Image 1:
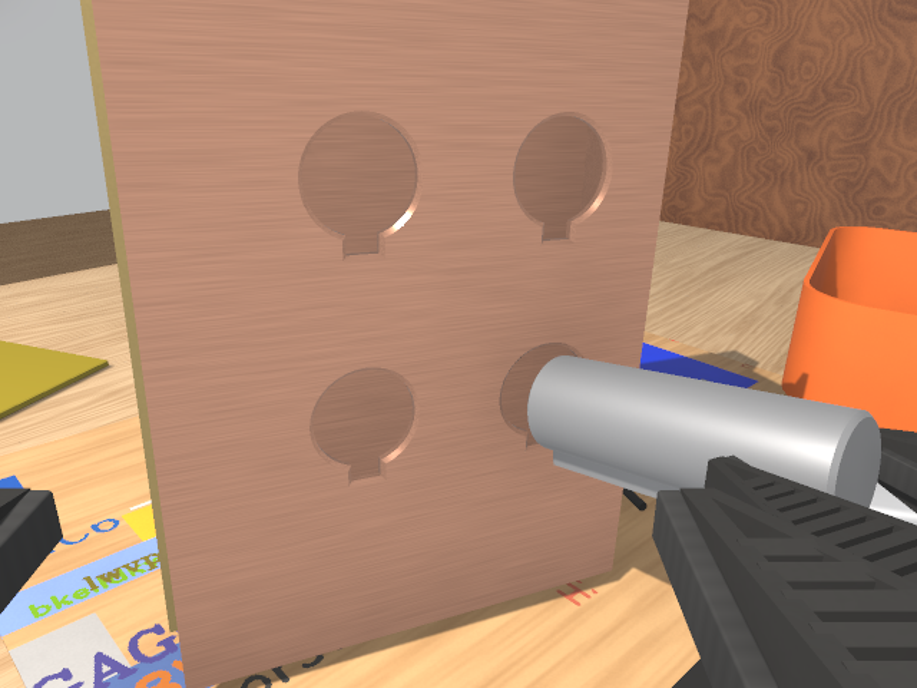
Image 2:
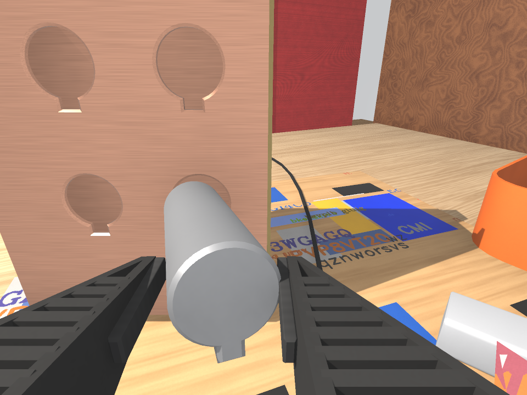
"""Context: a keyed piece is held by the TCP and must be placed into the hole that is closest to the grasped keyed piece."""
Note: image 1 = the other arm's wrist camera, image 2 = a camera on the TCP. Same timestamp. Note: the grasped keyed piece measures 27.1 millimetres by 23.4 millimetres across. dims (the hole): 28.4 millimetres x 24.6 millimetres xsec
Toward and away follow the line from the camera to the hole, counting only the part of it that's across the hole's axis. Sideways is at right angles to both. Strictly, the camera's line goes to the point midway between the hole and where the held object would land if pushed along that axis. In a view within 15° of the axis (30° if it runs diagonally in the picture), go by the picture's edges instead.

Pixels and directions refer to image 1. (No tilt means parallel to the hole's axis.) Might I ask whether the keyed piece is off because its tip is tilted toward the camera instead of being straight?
Yes

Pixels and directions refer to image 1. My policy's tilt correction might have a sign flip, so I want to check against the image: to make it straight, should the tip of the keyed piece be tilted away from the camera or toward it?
The tip should be tilted away from the camera.

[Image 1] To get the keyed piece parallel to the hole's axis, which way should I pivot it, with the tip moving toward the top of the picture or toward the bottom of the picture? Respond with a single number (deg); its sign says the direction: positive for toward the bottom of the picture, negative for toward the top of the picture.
-19

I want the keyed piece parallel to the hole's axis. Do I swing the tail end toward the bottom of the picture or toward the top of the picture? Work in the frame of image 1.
down

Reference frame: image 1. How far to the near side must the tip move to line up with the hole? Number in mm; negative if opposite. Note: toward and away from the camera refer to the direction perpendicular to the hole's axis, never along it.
-2

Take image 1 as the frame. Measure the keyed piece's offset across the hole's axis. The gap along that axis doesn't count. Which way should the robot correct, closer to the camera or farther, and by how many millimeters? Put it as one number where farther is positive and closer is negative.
+2 mm
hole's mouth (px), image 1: [545, 390]
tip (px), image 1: [556, 401]
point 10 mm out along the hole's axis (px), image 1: [566, 407]
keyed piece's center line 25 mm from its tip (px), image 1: [643, 423]
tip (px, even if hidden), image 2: [193, 208]
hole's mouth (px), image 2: [201, 202]
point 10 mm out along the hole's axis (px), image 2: [196, 212]
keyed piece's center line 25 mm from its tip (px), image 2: [201, 227]
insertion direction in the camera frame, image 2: [0.00, -0.40, 0.92]
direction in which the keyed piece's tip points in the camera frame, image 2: [-0.32, -0.22, 0.92]
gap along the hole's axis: 8 mm
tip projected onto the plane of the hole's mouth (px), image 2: [197, 200]
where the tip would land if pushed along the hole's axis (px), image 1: [540, 388]

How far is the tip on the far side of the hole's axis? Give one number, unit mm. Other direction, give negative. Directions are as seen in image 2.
0
